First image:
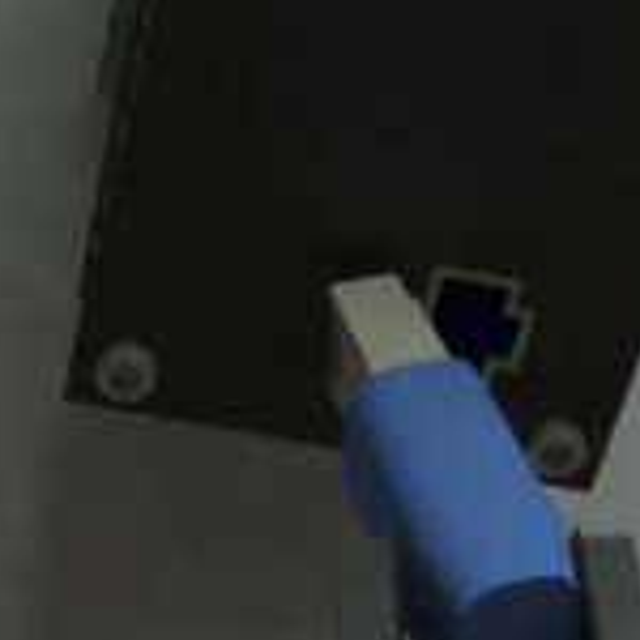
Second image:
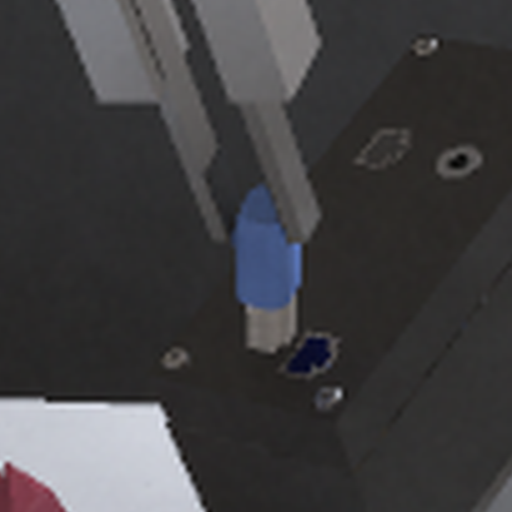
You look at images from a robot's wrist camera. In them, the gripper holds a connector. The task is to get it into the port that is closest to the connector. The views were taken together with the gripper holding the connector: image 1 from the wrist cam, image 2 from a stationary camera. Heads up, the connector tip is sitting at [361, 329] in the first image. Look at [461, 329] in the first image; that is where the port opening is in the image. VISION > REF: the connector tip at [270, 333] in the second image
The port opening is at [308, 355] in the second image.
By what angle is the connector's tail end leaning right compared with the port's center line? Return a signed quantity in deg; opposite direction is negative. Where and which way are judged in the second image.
13.9
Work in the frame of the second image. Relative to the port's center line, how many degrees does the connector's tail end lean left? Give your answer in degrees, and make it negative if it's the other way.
-13.9
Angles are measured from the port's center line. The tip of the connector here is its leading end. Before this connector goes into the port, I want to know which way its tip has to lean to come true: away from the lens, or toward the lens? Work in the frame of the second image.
Toward the lens
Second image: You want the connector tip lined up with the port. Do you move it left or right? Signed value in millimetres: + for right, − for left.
7
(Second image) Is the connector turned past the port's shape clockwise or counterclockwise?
counterclockwise
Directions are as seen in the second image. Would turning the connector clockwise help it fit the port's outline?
Yes.
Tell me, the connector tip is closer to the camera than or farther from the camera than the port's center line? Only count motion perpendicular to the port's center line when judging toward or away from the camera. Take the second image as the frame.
farther
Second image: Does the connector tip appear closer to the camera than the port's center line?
no
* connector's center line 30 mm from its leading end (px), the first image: [470, 549]
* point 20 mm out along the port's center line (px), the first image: [480, 477]
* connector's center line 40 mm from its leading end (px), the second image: [266, 205]
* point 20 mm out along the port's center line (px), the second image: [285, 292]
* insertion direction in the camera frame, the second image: [0.29, 0.59, 0.76]
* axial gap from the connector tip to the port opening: 4 mm
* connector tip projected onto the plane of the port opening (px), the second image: [274, 344]
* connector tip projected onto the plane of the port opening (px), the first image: [360, 305]
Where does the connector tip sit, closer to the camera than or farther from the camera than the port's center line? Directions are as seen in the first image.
closer
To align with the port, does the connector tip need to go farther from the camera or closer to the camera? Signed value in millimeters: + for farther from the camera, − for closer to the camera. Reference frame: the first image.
4
